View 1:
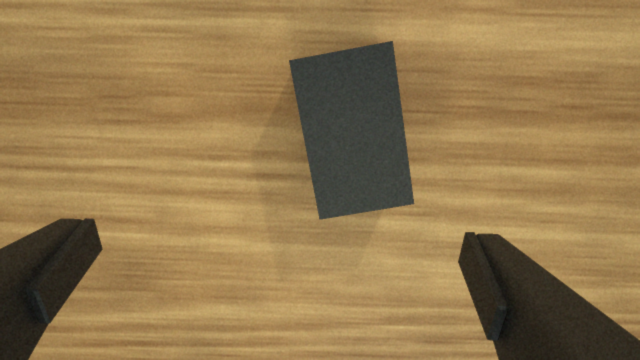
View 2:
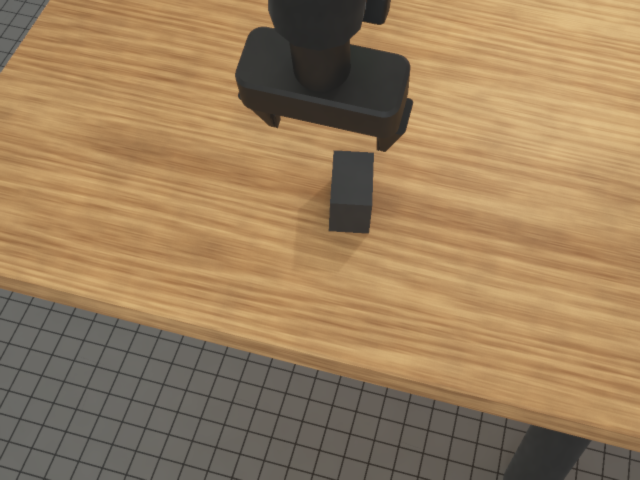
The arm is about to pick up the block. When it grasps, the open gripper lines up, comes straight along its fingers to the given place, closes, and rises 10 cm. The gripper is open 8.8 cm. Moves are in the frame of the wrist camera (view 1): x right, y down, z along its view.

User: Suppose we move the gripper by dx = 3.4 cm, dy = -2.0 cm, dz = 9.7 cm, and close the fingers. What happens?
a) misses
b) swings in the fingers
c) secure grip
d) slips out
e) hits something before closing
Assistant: c
